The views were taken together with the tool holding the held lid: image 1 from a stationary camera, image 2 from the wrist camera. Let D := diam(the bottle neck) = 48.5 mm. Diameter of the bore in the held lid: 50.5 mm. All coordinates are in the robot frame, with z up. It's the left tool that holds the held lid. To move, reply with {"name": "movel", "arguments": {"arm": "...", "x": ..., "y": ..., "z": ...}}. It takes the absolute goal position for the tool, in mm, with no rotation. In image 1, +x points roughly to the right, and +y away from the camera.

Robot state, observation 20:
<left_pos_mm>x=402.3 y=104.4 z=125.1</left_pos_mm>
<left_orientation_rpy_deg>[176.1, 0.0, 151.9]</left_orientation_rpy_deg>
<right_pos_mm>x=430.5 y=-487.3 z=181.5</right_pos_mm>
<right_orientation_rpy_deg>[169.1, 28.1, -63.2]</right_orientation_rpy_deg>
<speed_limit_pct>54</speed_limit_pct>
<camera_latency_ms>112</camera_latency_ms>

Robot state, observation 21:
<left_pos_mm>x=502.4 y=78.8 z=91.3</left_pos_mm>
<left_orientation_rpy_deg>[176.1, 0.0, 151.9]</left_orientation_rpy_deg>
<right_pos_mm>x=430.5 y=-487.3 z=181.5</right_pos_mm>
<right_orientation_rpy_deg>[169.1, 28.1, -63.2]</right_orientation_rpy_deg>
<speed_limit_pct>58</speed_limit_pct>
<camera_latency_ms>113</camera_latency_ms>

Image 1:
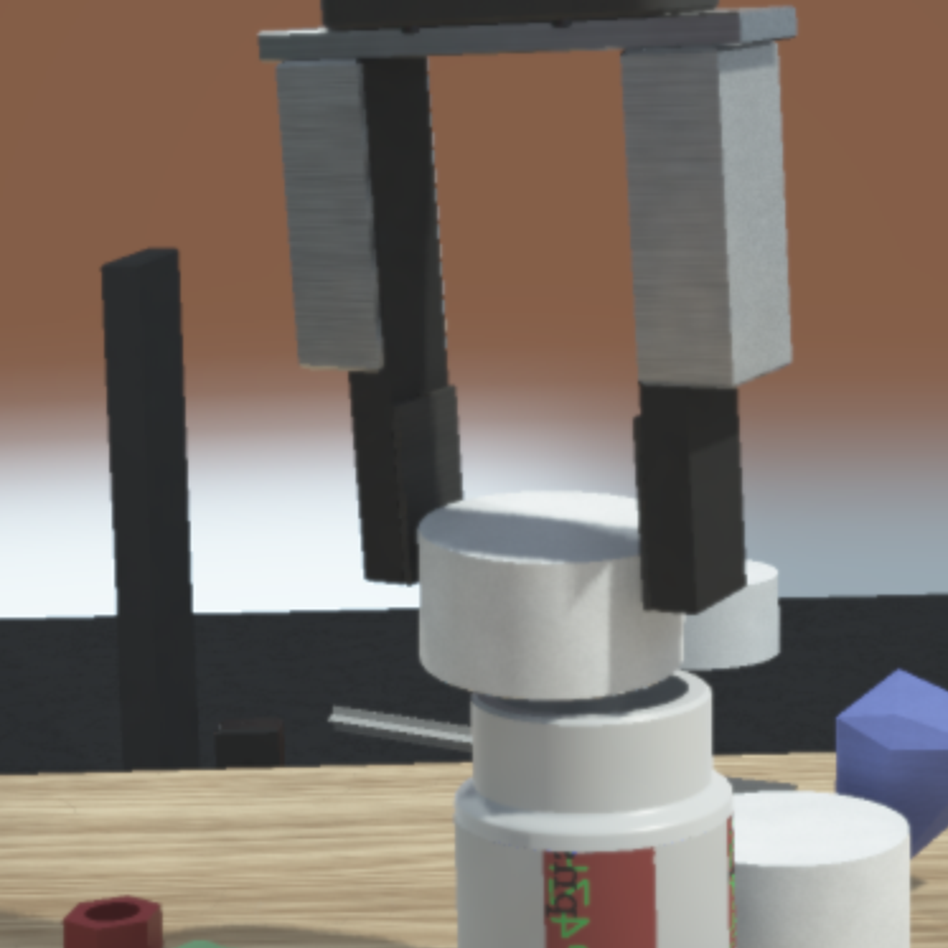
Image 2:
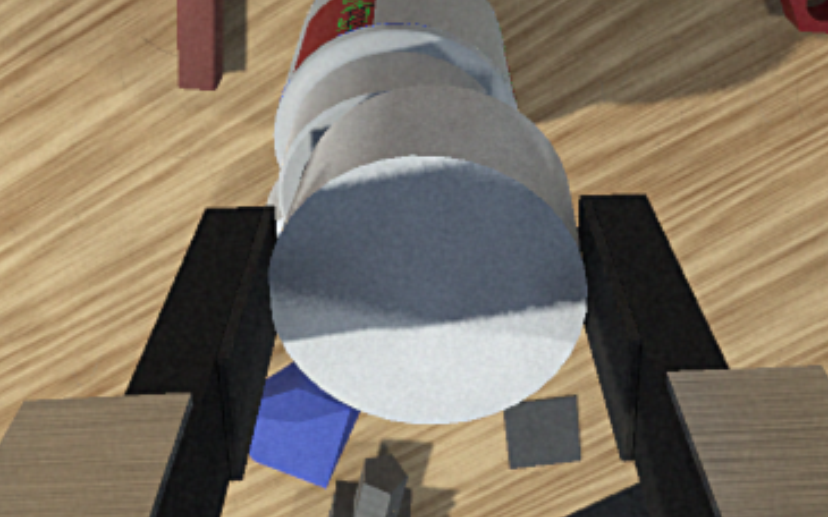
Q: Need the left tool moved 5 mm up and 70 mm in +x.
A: {"name": "movel", "arguments": {"arm": "left", "x": 572.4, "y": 78.8, "z": 96.3}}
